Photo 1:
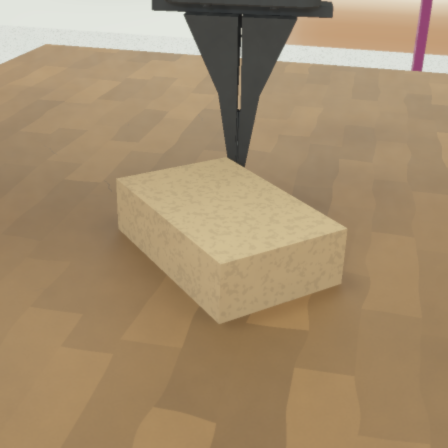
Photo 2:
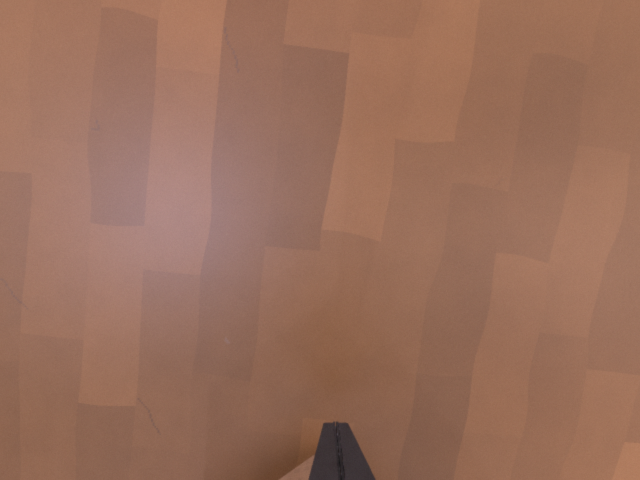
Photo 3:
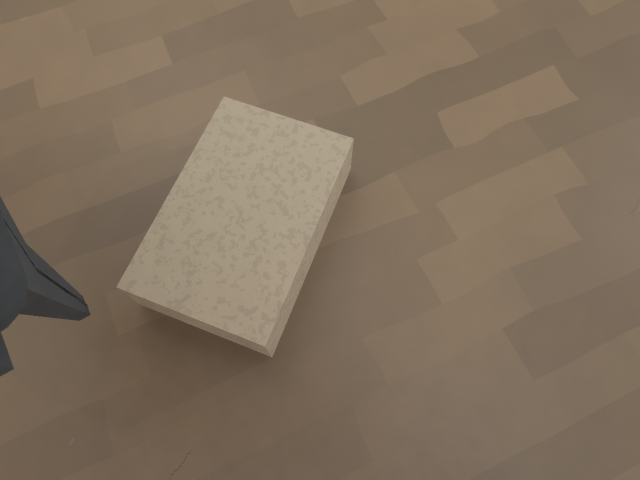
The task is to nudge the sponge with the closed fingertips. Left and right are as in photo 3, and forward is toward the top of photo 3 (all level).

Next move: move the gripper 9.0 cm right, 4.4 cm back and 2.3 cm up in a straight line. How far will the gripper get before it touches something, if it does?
All the way
